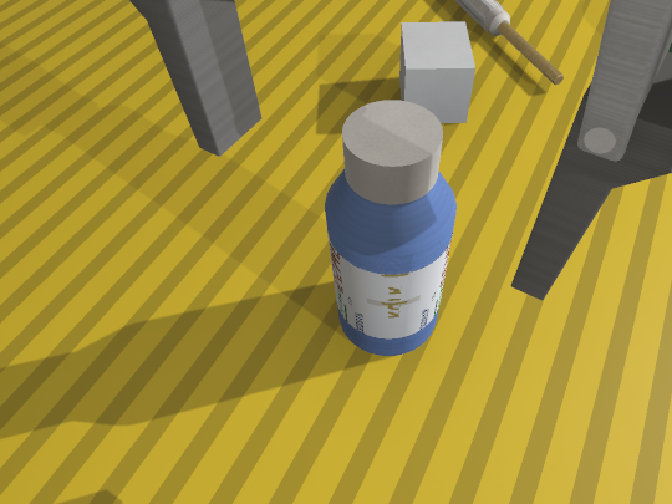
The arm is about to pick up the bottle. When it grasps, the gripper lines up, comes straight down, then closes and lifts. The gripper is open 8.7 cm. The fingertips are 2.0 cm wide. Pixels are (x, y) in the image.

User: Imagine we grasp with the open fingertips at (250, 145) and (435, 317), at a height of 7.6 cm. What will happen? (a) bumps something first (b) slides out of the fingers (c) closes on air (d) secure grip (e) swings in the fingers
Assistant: b
